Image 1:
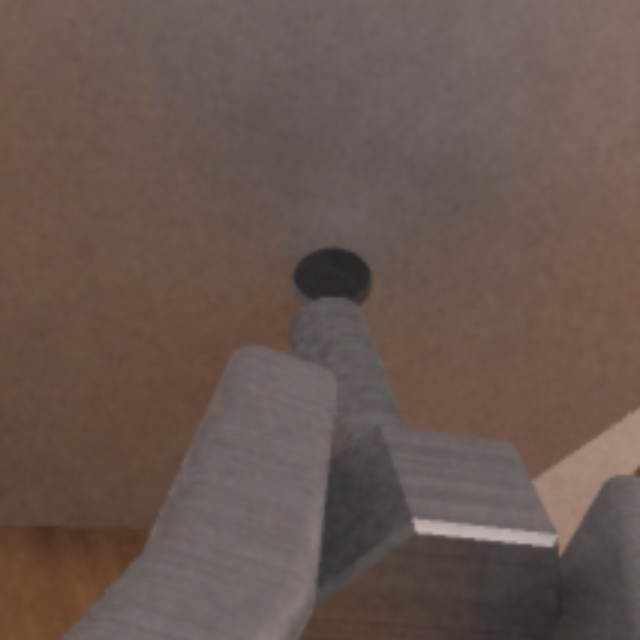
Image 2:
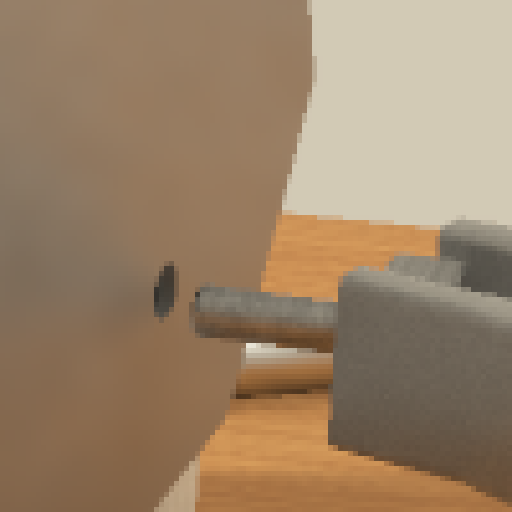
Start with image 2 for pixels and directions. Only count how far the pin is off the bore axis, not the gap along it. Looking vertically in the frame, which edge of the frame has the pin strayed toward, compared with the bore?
The bottom edge
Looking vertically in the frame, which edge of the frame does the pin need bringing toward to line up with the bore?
The top edge
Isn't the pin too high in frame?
No
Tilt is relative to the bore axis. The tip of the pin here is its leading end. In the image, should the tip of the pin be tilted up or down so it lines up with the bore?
up
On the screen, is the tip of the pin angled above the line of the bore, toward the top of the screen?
No
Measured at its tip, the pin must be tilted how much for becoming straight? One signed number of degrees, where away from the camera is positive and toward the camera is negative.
+12°
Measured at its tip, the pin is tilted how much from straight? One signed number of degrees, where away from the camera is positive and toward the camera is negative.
-12°
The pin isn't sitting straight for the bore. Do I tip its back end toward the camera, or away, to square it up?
Toward
